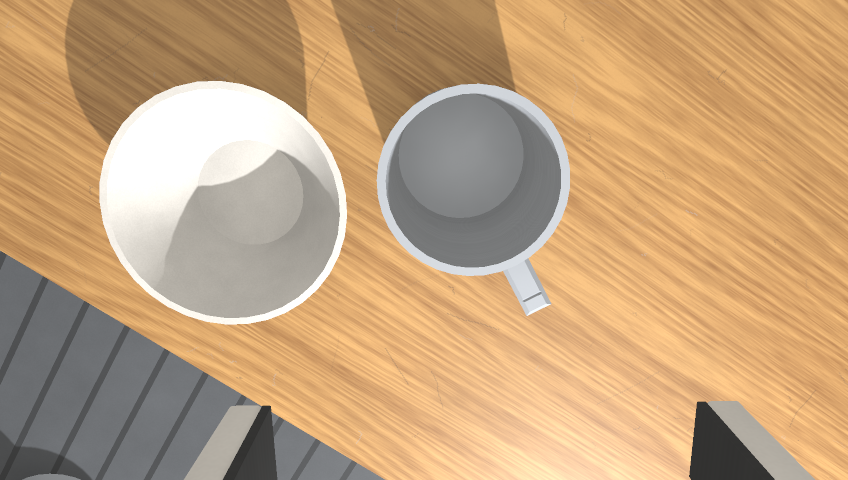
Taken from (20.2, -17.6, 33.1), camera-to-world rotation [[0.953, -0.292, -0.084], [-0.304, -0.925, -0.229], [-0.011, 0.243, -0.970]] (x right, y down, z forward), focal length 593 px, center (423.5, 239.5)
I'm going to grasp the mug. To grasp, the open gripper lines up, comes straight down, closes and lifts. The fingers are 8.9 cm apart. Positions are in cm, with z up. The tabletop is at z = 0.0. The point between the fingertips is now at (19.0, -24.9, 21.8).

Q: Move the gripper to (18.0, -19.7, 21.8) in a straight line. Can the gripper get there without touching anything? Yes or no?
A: Yes
